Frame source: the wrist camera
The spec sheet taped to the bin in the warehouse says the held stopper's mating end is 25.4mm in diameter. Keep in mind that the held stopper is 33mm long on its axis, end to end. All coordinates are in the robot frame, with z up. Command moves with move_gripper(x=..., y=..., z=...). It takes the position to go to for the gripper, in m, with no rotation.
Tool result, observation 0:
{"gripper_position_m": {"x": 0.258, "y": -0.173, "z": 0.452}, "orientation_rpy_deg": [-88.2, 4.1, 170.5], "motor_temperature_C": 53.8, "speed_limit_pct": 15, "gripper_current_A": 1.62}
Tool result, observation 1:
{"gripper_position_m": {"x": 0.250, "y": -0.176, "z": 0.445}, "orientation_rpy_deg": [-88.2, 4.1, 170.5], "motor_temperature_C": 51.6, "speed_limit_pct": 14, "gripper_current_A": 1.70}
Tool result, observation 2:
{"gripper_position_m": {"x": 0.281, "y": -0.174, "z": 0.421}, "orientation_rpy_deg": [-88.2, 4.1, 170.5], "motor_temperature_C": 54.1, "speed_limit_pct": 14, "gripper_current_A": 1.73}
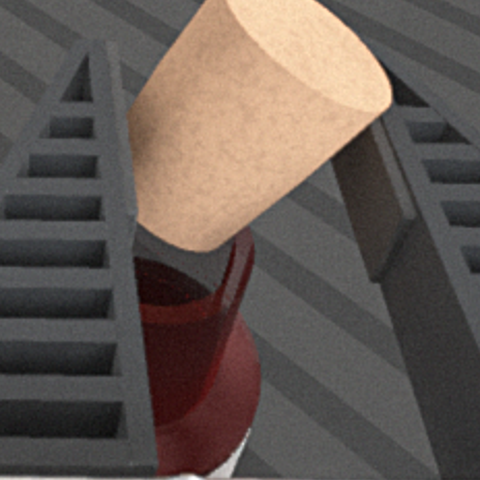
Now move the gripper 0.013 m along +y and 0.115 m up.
move_gripper(x=0.281, y=-0.161, z=0.536)

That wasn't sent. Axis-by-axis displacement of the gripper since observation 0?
{"x": 0.023, "y": -0.001, "z": -0.031}
